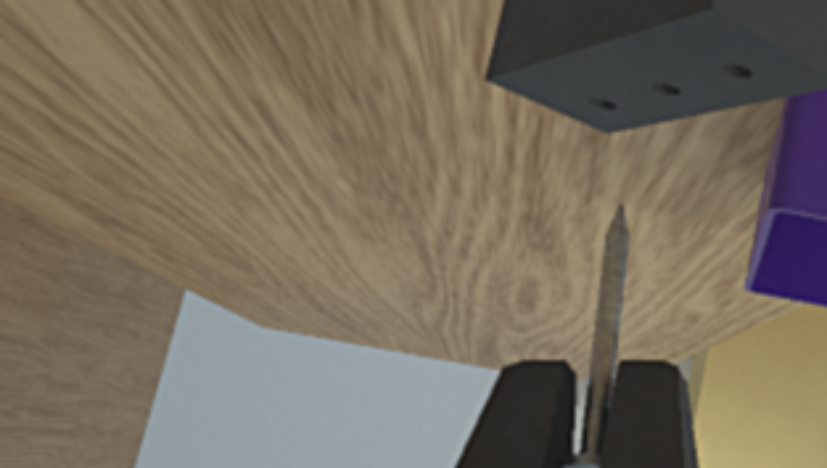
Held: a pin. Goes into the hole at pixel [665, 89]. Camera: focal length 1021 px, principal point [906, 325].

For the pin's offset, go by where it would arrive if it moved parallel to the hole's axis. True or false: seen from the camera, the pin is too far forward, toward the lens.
True
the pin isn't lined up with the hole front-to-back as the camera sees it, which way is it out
forward, toward the camera
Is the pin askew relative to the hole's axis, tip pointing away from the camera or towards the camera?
away
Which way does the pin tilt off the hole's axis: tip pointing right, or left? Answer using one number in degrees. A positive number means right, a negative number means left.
-5
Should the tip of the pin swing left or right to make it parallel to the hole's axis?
right
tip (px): [621, 204]
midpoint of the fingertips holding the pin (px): [598, 366]
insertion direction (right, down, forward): [0.15, -0.97, 0.17]
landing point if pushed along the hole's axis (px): [650, 67]
